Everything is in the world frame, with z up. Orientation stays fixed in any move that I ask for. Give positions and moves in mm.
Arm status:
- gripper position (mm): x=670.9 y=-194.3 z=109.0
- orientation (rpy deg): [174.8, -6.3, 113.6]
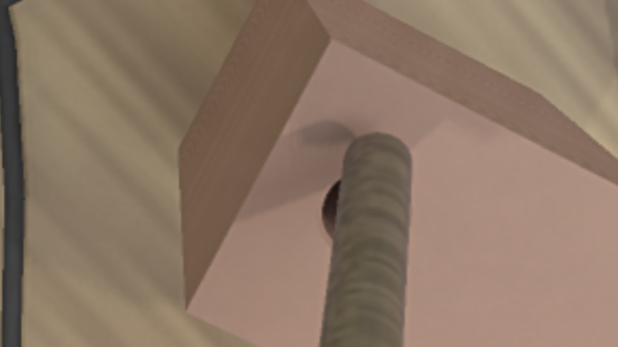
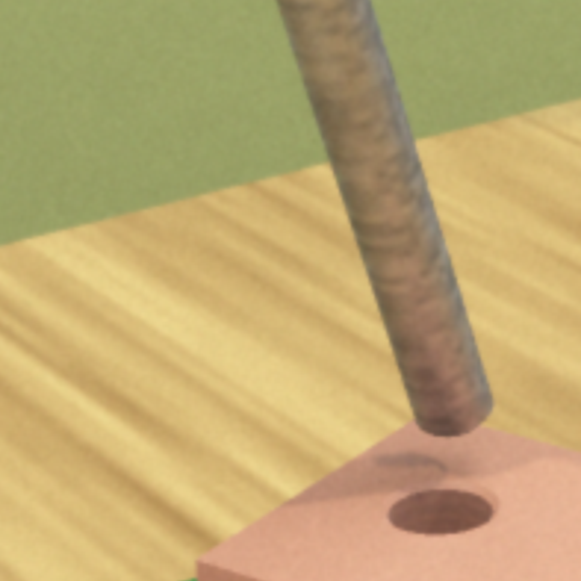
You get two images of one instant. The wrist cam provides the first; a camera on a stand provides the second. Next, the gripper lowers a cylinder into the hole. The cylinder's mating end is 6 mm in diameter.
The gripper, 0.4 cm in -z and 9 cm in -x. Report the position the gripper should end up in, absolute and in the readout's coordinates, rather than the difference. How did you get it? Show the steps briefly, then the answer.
Now at x=670.9 y=-194.3 z=109.0
Move by x=-90.0 y=0.0 z=-4.0
x: 670.9 - 90.0 = 580.9
y: -194.3 + 0.0 = -194.3
z: 109.0 - 4.0 = 105.0
Answer: x=580.9 y=-194.3 z=105.0

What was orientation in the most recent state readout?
[174.8, -6.3, 113.6]
